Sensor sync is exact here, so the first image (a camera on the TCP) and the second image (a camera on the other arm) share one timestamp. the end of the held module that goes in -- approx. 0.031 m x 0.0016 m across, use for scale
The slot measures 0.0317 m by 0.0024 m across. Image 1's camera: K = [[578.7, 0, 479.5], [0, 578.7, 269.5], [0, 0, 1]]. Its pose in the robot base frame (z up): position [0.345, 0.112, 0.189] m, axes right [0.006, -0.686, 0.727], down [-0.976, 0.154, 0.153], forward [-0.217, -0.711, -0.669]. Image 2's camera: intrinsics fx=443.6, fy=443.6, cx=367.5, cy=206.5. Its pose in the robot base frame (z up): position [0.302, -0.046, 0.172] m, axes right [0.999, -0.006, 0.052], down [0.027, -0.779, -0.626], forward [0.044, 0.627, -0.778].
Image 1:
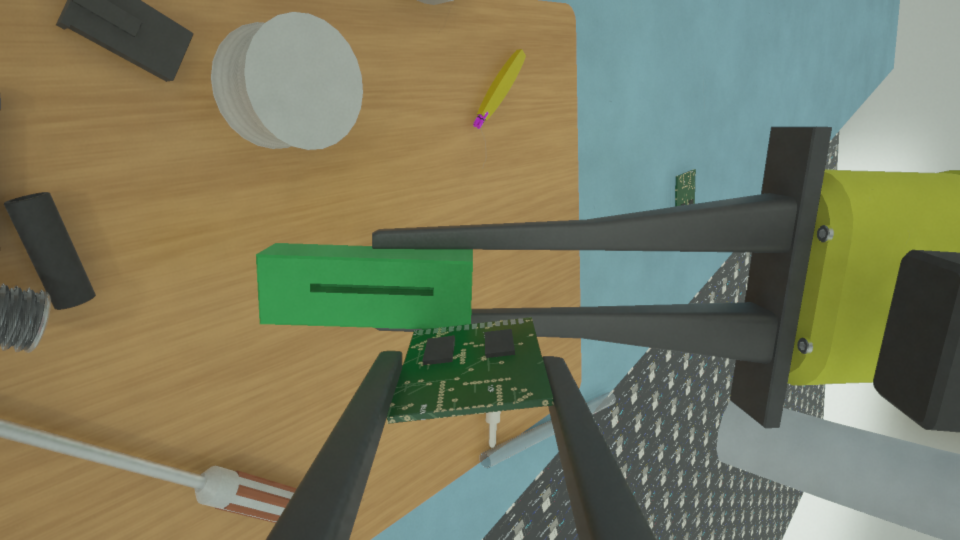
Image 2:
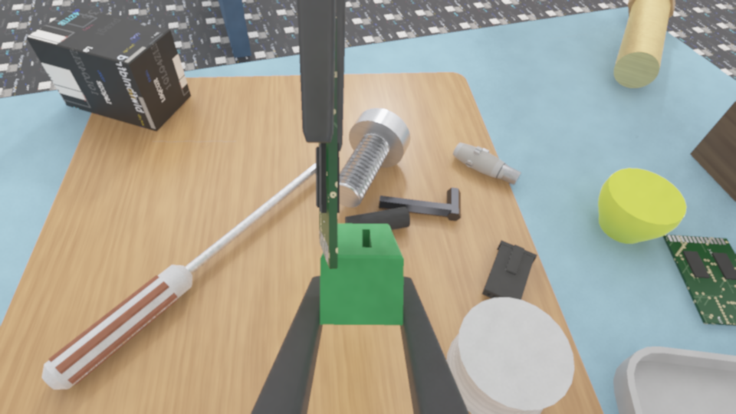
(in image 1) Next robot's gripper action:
Twist the held module 9° clockwise, as seen from its rear end. Shift the held module 27.7 mm to the left and 2.4 mm nearer to the camera. Then slide it straight in.
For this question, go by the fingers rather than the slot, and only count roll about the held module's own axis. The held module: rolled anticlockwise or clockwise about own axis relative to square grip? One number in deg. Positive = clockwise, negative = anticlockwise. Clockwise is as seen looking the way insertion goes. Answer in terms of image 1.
-9
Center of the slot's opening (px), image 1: [371, 289]
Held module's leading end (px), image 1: [472, 326]
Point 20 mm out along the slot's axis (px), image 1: [356, 313]
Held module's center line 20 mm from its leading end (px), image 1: [471, 356]
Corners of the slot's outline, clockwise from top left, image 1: [309, 283], [433, 287], [433, 296], [310, 292]
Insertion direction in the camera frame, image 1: [-0.01, -0.24, 0.97]
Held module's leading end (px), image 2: [327, 254]
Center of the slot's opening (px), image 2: [366, 237]
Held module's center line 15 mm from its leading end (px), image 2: [326, 186]
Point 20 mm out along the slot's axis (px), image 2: [367, 165]
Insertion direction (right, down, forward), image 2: [-0.01, 1.00, 0.09]
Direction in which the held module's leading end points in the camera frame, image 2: [0.00, 1.00, 0.08]
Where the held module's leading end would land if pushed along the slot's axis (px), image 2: [327, 255]
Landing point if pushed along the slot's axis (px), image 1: [472, 326]
